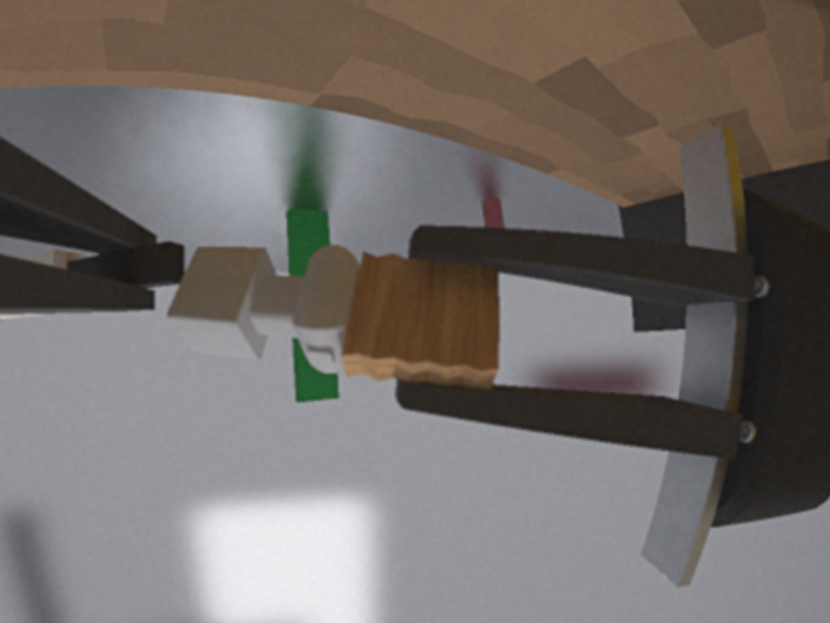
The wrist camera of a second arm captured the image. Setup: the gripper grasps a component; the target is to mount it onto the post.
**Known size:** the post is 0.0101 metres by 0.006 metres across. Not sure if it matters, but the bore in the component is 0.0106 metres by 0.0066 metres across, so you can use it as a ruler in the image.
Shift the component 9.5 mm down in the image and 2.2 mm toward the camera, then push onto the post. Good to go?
No. That move goes the wrong way. Swing the component's rear end 8° up in the image and 4° toward the camera, pivoting on its leading end. Twist it 31° counterclockwise, as seen from its rear end. Move the component 9.5 mm up in the image and 2.2 mm toward the camera. Then guide it straight on.

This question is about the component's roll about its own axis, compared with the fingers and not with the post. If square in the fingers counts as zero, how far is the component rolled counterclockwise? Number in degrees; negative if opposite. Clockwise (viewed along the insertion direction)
-31
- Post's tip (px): (181, 262)
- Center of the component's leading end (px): (195, 299)
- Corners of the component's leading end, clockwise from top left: (197, 243), (221, 285), (195, 353), (164, 316)
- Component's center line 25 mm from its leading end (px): (291, 306)
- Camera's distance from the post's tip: 10.8 cm
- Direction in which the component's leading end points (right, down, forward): [-0.96, -0.10, 0.27]
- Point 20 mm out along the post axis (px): (252, 252)
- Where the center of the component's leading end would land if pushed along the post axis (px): (190, 299)
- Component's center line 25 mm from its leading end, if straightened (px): (288, 292)
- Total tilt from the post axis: 8°
